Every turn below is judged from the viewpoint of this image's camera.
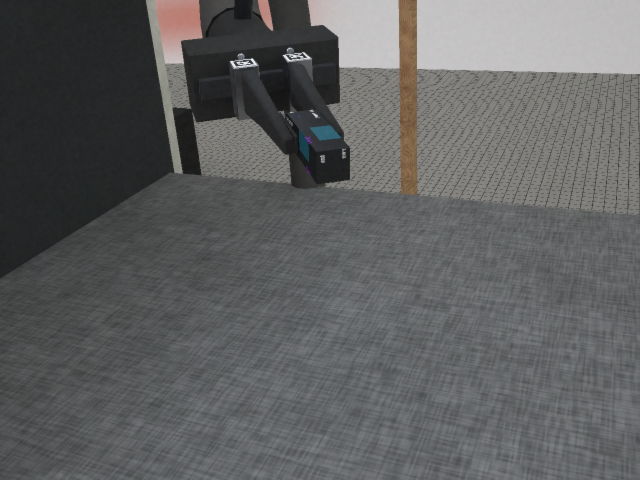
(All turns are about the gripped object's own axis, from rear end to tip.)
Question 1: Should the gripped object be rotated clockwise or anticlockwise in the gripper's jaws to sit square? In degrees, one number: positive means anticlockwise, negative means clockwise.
+2
